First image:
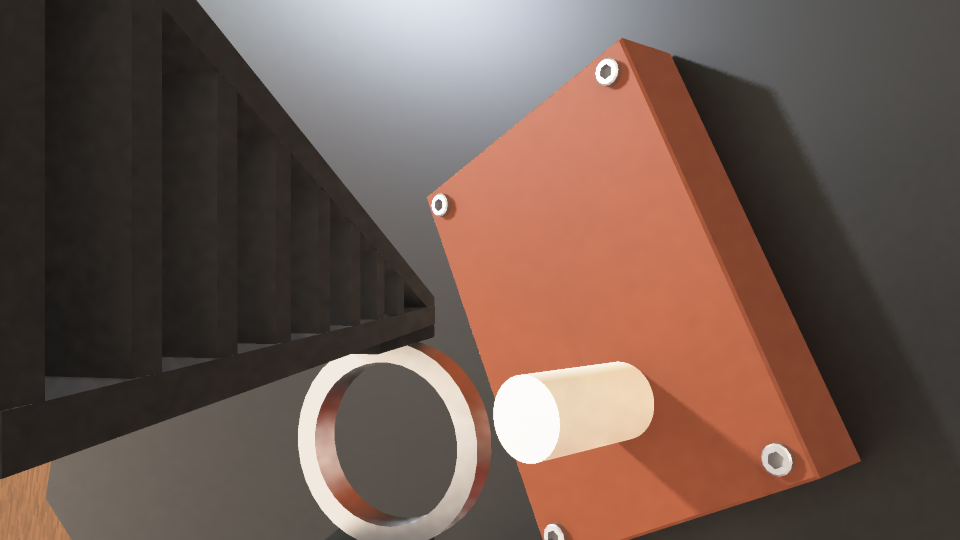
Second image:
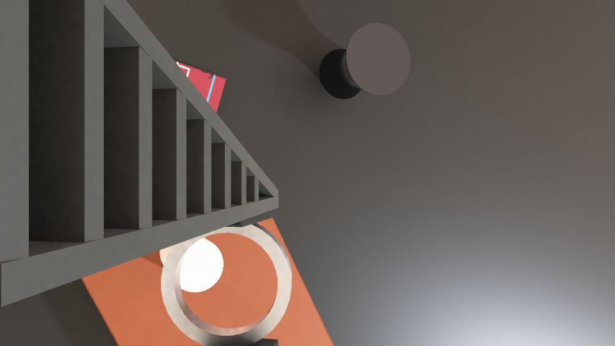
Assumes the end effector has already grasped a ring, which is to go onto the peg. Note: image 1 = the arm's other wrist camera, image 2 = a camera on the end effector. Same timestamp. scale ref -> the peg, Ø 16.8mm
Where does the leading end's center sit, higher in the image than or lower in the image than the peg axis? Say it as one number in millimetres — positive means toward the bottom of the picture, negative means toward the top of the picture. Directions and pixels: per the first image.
-0.8
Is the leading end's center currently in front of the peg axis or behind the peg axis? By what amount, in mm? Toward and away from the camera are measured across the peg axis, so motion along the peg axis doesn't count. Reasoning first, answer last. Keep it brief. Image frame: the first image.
The first image: leading end at (400, 438), peg at (525, 419)
The second image: leading end at (229, 279), peg at (196, 265)
Let g be the gap along the axis, d the offset away from the first image's camera, and s the offset downward in the first image
s ≈ -0.8 mm
In the first image it looks 21.5 mm out along the axis: 0.67 g + 0.74 d = 21.5
In the second image it looks 3.7 mm across the axis (right is positive): 0.89 d + 0.46 s = 3.7
Solving: g = 27.0 mm, d = 4.6 mm
Answer: 4.6 mm behind
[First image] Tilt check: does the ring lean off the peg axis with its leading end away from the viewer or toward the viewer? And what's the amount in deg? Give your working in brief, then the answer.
If it were straight, the ring would be seen about 51° from end-on
It's seen about 30° from end-on
Its rear end leans 51 - 30 = 21° toward the viewer, so its leading end points away from the viewer
Answer: 21° away
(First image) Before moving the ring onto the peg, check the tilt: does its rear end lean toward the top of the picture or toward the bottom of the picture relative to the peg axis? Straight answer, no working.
down
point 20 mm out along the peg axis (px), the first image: (449, 433)
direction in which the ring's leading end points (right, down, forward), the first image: [0.40, 0.02, 0.92]
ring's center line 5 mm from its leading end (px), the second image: (226, 283)
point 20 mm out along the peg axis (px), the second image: (208, 277)
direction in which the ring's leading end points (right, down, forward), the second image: [0.01, -0.02, 1.00]
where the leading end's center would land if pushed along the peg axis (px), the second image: (211, 263)
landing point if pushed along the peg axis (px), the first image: (507, 418)
